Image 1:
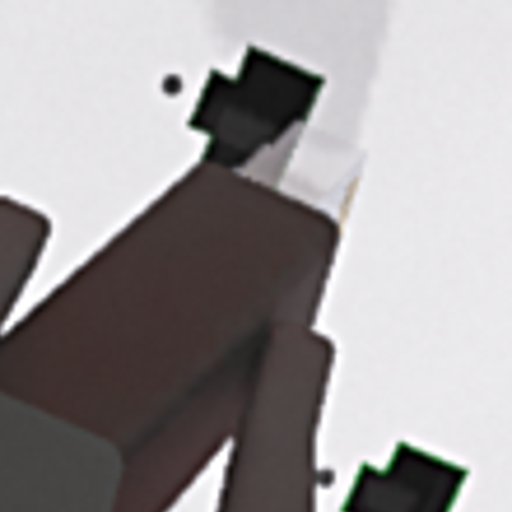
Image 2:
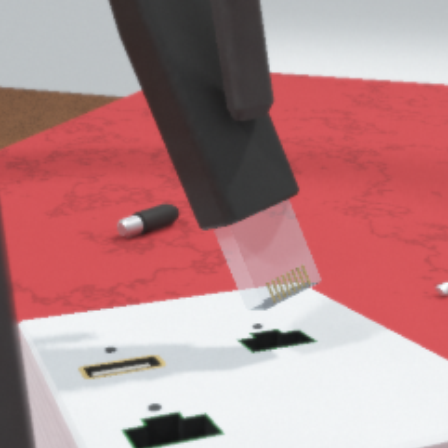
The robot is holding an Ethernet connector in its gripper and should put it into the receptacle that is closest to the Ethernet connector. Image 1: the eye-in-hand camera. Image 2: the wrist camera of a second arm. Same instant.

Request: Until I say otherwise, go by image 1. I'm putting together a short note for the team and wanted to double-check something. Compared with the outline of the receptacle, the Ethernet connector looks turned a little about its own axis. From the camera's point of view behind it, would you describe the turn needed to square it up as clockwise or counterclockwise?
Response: Clockwise
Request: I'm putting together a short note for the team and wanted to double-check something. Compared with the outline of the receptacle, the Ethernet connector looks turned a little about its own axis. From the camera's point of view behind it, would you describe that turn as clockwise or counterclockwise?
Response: Counterclockwise
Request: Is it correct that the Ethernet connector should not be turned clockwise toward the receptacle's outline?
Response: No
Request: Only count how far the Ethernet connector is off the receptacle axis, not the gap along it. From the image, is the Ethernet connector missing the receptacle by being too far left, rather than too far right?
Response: No
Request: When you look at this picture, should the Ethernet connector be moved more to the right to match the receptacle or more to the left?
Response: left
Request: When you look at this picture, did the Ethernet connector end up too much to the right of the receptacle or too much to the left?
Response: right
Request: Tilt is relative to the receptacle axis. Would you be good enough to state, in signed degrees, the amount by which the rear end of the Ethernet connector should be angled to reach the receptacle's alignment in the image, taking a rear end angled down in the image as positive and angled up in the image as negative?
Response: -10°
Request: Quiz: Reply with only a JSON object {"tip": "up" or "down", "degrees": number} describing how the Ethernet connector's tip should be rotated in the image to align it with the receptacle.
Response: {"tip": "down", "degrees": 10}
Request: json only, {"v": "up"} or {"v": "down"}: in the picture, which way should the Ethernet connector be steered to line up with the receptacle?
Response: {"v": "up"}
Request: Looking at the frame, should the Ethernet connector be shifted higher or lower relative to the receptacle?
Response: Higher
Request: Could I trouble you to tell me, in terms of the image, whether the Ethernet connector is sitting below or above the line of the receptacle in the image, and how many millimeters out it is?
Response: Below, 4.1 mm
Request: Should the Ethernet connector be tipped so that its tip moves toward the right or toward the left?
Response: Its tip should move toward the left.
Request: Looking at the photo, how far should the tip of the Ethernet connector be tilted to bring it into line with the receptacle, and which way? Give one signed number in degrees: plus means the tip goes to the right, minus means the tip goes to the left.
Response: -19°
